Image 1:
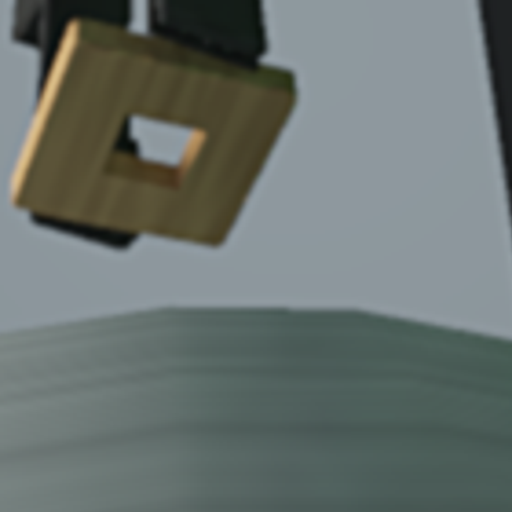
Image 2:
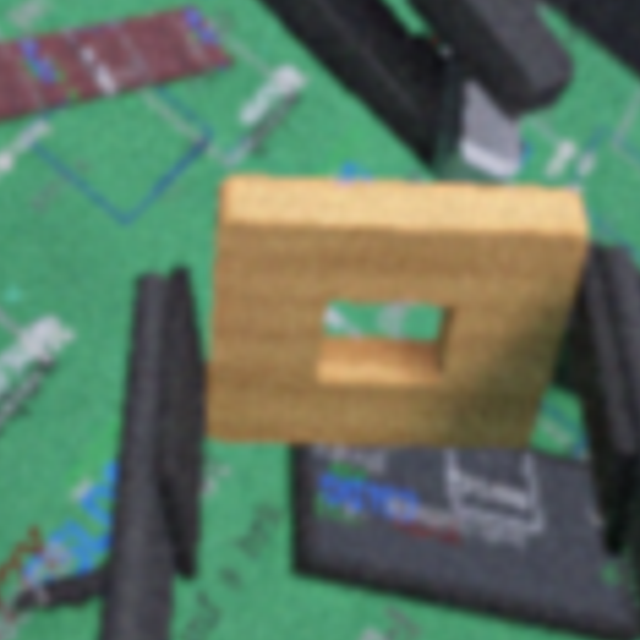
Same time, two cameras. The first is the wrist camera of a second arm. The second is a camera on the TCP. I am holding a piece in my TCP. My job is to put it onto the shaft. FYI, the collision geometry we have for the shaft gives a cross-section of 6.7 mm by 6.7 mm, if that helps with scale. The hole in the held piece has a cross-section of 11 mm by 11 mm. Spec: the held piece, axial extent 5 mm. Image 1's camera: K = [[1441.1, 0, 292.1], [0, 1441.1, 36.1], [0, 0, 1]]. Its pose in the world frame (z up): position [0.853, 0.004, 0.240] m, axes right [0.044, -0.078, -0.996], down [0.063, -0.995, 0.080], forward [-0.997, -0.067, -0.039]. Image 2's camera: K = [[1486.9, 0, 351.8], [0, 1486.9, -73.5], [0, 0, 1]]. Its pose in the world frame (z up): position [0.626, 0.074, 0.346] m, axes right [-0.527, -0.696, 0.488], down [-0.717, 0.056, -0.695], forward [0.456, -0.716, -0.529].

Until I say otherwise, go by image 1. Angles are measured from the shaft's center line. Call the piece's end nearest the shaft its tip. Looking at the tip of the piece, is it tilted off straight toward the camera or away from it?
Toward
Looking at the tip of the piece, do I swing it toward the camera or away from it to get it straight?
Away
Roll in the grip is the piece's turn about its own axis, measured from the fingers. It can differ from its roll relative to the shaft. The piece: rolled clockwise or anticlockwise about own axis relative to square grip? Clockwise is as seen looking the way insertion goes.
clockwise
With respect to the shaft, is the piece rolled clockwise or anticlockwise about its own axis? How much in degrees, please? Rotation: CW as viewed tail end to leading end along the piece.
21 deg anticlockwise
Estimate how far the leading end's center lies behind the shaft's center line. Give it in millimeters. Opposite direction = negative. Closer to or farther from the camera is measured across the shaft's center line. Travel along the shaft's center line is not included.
-8.8
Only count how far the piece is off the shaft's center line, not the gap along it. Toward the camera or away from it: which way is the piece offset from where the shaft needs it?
Toward
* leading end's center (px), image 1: (152, 153)
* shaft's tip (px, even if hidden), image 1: (172, 334)
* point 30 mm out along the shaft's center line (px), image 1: (161, 145)
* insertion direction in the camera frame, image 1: [0.10, 0.76, -0.64]
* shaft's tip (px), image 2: (475, 182)
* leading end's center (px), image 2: (383, 299)
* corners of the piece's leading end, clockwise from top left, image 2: (219, 174), (581, 189), (523, 405), (207, 396)
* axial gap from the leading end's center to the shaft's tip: 22.4 mm
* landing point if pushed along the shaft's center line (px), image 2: (406, 139)
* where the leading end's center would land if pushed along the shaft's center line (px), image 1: (159, 300)
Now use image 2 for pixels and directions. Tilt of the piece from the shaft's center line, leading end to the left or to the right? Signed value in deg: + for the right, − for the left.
-9
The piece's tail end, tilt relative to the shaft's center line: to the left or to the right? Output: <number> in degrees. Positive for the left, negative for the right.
-9
